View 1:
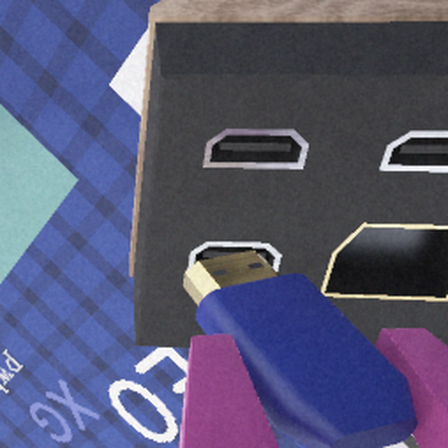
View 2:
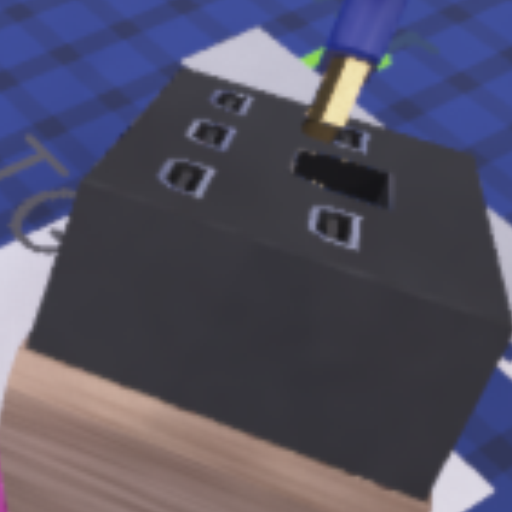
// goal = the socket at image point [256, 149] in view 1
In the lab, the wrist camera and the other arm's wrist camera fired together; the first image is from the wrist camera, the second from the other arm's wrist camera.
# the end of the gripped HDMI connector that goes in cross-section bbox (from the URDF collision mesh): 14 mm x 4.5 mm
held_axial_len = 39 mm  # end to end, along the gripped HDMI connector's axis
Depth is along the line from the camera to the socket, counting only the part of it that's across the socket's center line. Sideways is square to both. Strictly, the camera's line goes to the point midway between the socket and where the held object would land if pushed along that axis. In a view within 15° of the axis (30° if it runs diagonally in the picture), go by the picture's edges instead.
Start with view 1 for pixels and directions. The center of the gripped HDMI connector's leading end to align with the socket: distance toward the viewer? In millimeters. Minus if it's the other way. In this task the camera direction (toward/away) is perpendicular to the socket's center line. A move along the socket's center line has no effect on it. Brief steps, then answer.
View 1: tip at (222, 266), socket at (256, 149)
View 2: tip at (319, 131), socket at (185, 176)
Let g be the gap along the axis, d the offset away from view 1's camera, and s the offset to the right in view 1
s ≈ -9.3 mm
In view 1 it looks 15.9 mm out along the axis: 0.46 g + 0.89 d + 0.07 s = 15.9
In view 2 it looks 10.9 mm out along the axis: 0.96 g + 0.08 d + 0.26 s = 10.9
Solving: g = 12.9 mm, d = 11.9 mm
Answer: 11.9
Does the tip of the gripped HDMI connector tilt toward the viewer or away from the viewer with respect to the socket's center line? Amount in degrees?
9° toward
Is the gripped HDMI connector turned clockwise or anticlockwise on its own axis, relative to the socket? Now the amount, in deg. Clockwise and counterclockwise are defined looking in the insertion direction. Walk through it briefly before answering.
Across its tip, its midline runs from (183, 273) to (261, 258)
Matched to the socket, that would run from (183, 273) to (261, 258)
So it's rolled about 0°
Answer: 0°
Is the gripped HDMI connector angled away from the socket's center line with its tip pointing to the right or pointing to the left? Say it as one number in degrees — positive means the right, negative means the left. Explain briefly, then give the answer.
Tip at (222, 266)
30 mm back along its center line: (329, 389)
If it were straight, that would be at (246, 393)
The difference has a component of 81.6 px to the right
At about 7.96 px/mm, that's 81.6 / 7.96 = 10.3 mm
Its back end leans asin(10.3 / 30) = 20° that way, so its tip points to the left
Answer: -20
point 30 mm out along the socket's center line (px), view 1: (288, 248)
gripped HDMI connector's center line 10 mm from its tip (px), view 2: (349, 61)
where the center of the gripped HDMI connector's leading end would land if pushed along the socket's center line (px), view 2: (283, 218)
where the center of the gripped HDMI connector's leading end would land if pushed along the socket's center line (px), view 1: (215, 225)
